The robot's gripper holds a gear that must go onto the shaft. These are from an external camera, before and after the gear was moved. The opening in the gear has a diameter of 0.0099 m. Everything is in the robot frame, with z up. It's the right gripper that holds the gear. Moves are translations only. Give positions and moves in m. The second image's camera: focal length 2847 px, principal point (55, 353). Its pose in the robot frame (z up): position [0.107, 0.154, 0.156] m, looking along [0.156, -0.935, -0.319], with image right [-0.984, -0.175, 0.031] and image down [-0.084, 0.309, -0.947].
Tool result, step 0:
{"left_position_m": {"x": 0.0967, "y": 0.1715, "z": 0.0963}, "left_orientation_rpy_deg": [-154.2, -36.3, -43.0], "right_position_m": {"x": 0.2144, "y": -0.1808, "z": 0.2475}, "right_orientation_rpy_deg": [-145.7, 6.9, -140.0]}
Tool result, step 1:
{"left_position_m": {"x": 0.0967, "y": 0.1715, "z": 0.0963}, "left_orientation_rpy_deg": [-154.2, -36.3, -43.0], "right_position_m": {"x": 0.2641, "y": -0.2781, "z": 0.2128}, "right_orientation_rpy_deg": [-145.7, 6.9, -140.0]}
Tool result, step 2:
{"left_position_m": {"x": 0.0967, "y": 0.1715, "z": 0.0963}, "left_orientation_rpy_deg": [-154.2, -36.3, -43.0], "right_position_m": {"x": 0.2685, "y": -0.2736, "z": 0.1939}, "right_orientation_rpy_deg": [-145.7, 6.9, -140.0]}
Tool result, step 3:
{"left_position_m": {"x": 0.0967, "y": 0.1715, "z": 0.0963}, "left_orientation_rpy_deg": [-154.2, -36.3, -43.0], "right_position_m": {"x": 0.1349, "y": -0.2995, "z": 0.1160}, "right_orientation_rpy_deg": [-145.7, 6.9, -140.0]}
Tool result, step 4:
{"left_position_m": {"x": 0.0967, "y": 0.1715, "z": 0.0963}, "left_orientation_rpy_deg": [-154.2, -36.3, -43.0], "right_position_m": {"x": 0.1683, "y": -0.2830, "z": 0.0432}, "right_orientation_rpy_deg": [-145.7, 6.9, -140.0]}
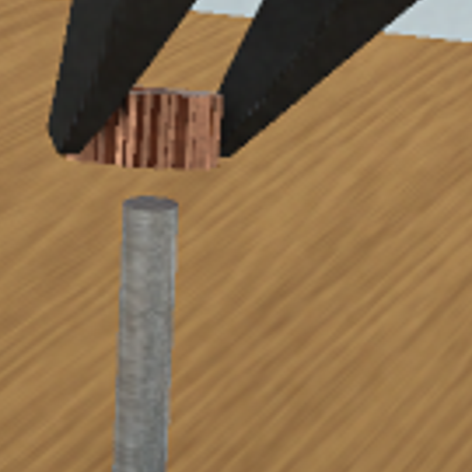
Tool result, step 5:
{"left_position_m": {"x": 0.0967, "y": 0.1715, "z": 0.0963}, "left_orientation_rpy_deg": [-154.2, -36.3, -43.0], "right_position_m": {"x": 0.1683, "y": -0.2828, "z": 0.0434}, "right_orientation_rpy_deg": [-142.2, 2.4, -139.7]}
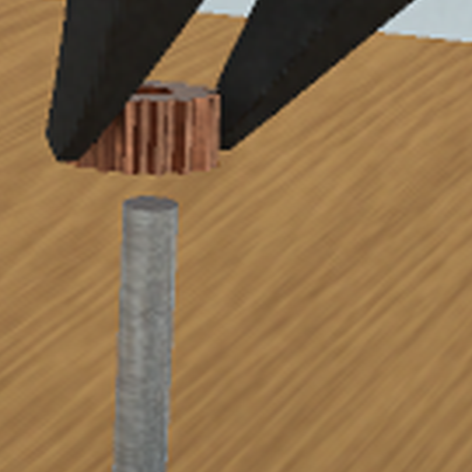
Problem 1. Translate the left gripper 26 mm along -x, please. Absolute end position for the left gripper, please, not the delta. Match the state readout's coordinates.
{"x": 0.0707, "y": 0.1715, "z": 0.0963}
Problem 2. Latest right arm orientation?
[-142.2, 2.4, -139.7]
